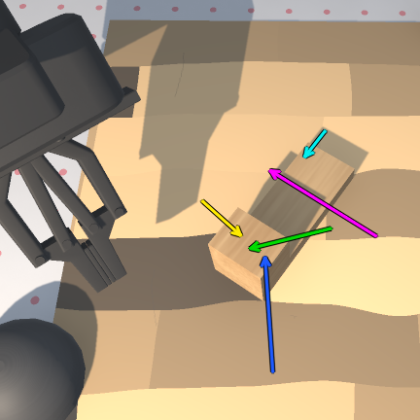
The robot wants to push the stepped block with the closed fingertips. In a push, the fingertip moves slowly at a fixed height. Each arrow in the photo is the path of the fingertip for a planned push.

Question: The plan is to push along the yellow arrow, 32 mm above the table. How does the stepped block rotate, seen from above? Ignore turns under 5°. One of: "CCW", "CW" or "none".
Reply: CCW
